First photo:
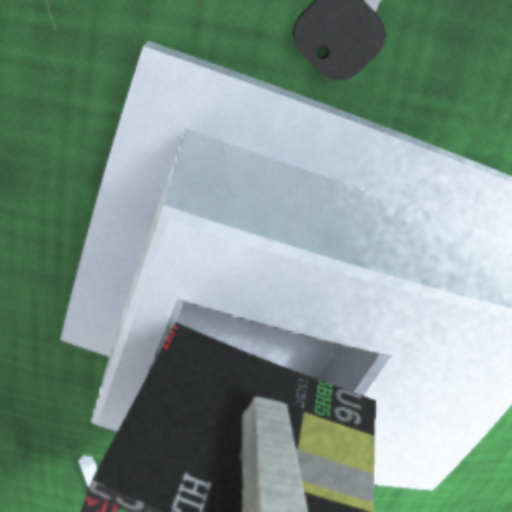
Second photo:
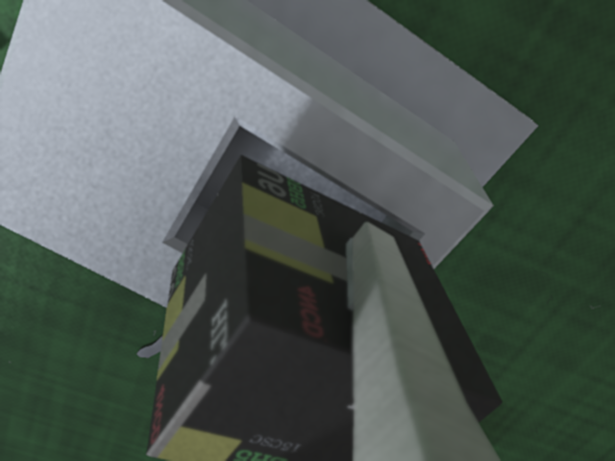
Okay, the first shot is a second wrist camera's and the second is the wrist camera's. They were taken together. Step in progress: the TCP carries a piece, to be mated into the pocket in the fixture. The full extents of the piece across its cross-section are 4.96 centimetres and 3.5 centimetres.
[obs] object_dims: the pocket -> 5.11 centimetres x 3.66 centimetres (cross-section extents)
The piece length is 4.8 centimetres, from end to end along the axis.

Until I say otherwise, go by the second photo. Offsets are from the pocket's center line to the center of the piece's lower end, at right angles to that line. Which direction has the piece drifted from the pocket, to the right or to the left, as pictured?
It has drifted to the right.
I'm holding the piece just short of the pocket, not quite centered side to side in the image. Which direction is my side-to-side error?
Rightward.
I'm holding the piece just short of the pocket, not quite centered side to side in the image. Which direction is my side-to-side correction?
Leftward.
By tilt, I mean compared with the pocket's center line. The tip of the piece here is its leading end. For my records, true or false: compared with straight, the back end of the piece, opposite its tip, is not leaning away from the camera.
False
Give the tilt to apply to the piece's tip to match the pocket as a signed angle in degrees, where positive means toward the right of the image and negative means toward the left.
+10.8°
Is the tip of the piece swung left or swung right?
It's swung left.
